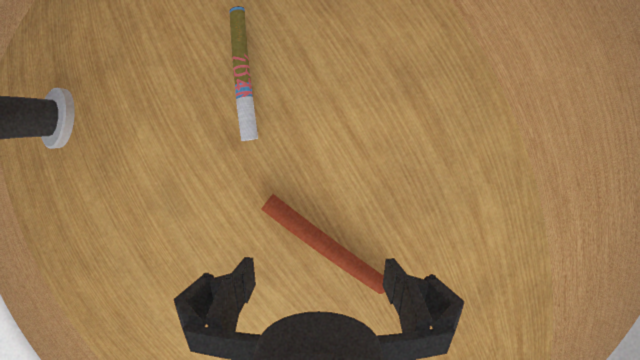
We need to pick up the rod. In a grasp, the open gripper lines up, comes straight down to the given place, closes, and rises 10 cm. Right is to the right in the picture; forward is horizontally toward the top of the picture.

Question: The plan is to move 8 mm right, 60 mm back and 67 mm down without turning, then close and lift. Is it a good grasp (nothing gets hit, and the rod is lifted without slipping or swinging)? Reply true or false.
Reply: false

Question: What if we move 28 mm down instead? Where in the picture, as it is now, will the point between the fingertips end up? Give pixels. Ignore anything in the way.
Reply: (319, 258)

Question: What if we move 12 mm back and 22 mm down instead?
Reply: (319, 274)

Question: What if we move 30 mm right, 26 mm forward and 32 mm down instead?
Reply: (356, 225)

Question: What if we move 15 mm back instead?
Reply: (319, 291)
